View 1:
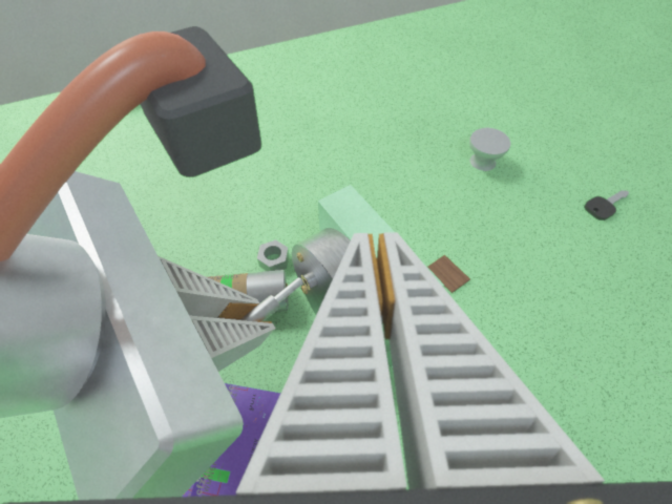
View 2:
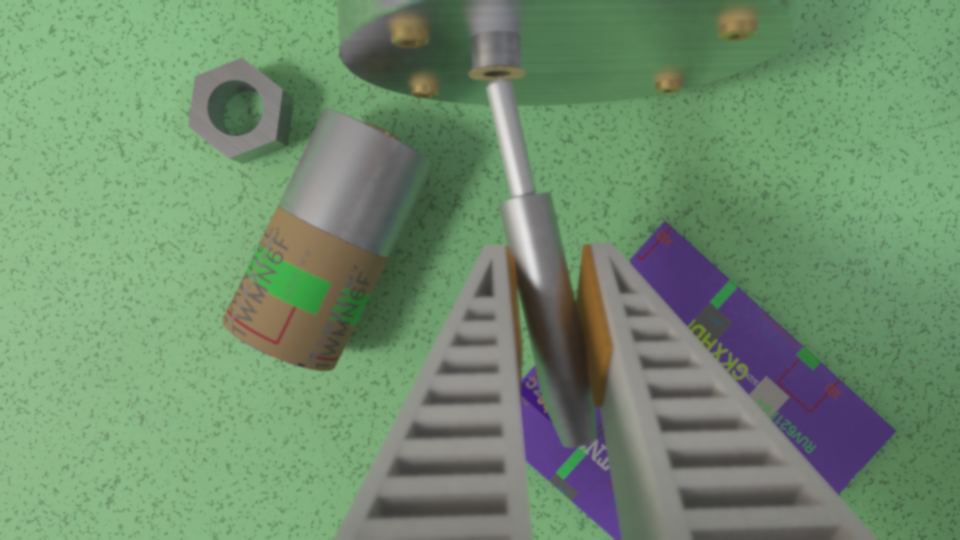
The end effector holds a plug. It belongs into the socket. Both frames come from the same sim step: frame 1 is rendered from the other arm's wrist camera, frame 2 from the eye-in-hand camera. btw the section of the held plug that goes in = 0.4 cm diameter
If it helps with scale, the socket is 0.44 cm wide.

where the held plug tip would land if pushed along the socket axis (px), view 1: [305, 278]
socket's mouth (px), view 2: [496, 73]
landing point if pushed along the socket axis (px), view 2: [497, 66]
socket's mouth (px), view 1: [305, 282]
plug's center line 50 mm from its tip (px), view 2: [571, 402]
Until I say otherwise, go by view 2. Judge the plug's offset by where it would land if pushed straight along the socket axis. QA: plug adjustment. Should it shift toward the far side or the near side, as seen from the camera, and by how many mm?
Far side, 4.5 mm
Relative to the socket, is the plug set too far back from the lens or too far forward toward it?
Too far forward toward the lens, 4.5 mm.
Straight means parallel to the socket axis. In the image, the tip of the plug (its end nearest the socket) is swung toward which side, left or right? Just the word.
left
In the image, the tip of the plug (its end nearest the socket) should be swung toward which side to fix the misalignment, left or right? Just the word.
right
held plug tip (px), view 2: [498, 81]
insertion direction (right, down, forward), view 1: [0.84, -0.46, 0.30]
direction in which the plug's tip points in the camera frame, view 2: [-0.22, -0.97, -0.02]
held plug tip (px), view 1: [301, 280]
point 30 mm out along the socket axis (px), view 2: [501, 263]
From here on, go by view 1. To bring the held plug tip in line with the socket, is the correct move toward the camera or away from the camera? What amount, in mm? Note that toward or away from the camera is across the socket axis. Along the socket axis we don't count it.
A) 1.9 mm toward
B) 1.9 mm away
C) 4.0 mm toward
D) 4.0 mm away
D
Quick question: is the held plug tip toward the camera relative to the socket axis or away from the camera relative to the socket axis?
toward
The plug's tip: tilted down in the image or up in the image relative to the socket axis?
up
